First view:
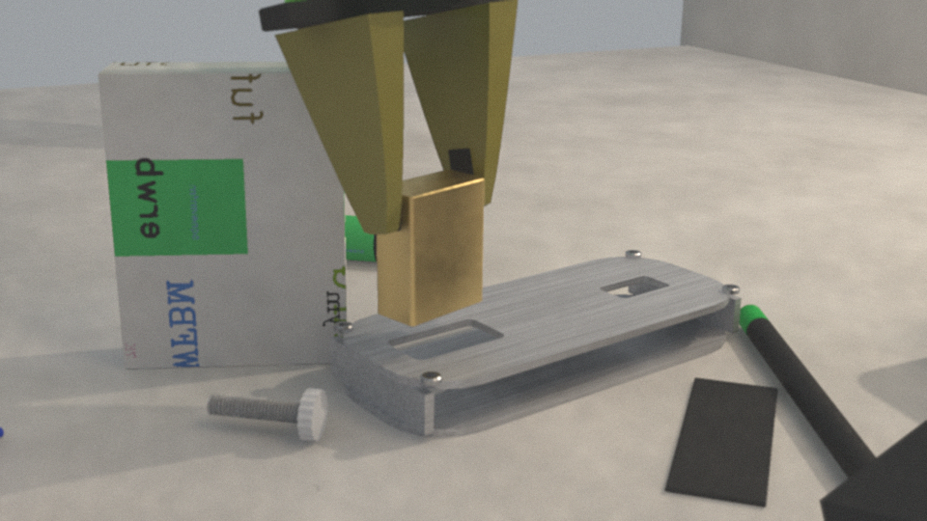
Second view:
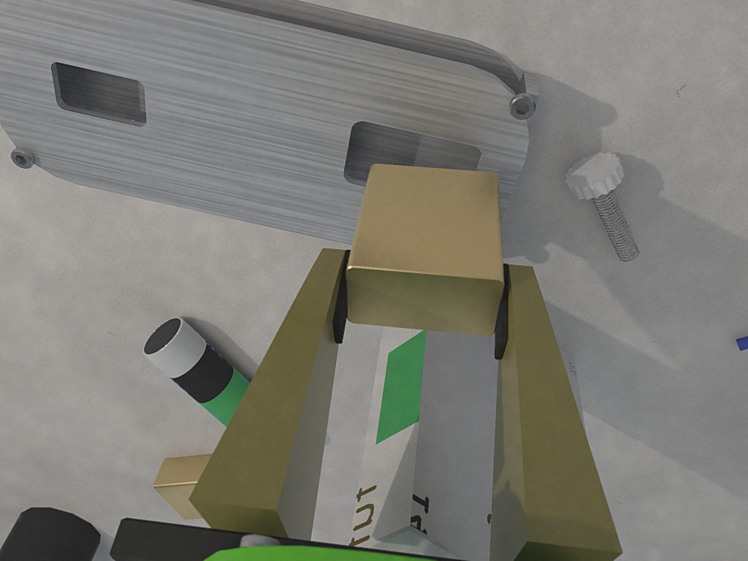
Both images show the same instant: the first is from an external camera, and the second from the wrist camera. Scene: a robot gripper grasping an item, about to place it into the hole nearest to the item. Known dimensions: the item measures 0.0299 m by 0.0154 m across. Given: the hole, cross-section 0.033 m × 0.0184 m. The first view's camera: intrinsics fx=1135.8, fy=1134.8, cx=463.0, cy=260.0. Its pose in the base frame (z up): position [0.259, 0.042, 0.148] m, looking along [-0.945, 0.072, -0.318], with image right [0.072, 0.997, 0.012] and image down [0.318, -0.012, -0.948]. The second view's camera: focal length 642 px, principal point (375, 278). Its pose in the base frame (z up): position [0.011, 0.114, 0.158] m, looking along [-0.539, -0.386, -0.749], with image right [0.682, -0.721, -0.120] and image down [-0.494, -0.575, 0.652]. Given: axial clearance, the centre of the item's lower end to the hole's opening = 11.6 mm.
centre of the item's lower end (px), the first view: (430, 307)
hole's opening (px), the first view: (446, 338)
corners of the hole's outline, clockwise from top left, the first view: (383, 341), (471, 317), (508, 336), (418, 361)
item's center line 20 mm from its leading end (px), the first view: (430, 242)
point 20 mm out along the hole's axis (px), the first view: (446, 275)
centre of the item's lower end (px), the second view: (432, 195)
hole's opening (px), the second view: (411, 165)
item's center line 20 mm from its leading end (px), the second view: (427, 246)
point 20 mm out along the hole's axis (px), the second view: (404, 211)
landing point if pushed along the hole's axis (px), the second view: (434, 169)
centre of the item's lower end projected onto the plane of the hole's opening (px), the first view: (430, 343)
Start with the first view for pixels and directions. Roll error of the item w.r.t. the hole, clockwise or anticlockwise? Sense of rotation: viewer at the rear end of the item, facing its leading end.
anticlockwise
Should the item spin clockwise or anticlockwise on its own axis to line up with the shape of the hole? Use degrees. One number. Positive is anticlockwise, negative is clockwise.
-9.6
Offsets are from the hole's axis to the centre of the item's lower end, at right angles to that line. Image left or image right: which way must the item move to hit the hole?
Image right
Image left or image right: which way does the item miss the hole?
Image left
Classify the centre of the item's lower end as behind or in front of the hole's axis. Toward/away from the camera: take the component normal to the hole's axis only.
in front
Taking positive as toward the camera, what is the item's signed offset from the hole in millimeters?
+3.8 mm
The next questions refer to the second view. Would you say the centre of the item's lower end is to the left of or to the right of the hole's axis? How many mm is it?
6.0 mm right
